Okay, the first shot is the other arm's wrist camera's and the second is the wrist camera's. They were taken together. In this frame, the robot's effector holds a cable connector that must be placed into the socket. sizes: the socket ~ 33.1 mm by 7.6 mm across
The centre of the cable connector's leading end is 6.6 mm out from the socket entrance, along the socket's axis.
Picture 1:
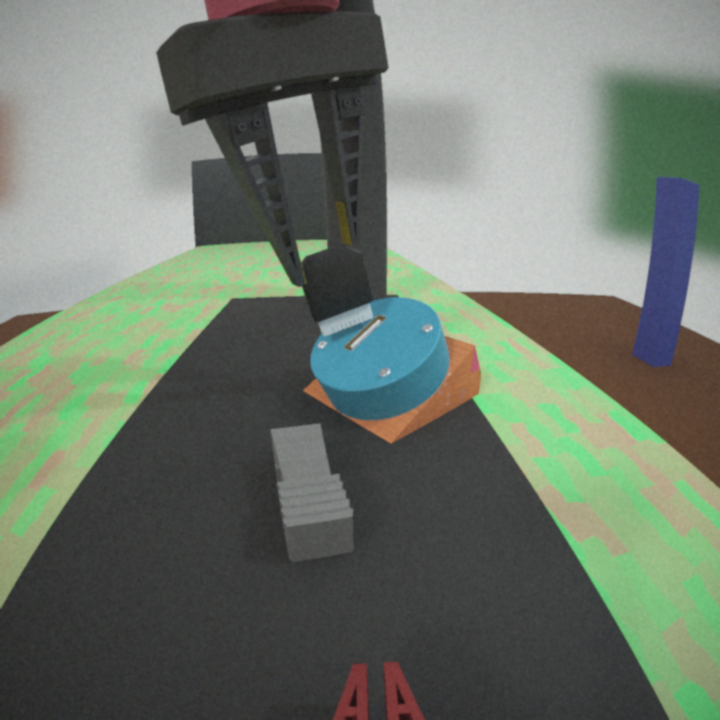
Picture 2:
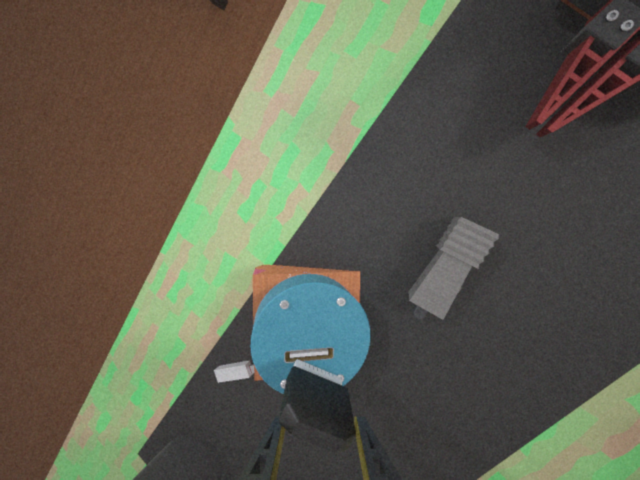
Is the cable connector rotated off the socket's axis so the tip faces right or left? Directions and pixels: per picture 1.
Left
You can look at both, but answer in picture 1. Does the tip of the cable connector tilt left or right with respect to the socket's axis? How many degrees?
Left, 8°
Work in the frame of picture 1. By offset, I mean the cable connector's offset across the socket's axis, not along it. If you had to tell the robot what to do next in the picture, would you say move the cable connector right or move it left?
I'd say move it right.
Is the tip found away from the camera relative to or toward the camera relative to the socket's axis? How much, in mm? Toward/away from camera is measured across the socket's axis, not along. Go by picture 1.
Away, 6.0 mm
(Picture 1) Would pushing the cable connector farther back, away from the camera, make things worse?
Yes
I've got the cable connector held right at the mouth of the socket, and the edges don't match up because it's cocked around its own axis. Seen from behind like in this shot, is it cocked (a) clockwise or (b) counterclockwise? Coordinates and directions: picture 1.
a
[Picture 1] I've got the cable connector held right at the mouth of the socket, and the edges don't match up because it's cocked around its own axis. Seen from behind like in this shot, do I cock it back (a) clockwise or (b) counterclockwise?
b
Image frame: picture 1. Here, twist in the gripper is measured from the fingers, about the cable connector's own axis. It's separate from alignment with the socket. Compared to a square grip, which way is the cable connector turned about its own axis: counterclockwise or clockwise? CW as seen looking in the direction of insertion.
Clockwise
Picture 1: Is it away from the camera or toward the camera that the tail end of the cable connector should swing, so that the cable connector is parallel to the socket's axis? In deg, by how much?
Toward, 4°
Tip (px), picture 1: (347, 324)
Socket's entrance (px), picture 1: (365, 332)
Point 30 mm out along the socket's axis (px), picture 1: (348, 293)
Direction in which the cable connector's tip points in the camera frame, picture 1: [0.23, 0.80, 0.55]
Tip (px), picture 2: (317, 373)
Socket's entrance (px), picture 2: (309, 354)
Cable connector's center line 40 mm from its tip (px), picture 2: (317, 421)
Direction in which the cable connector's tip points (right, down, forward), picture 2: [-0.02, -0.09, 1.00]
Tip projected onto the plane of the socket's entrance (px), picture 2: (315, 367)
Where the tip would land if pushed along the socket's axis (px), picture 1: (351, 332)
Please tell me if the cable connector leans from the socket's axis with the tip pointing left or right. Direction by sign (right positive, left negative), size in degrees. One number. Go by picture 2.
+8
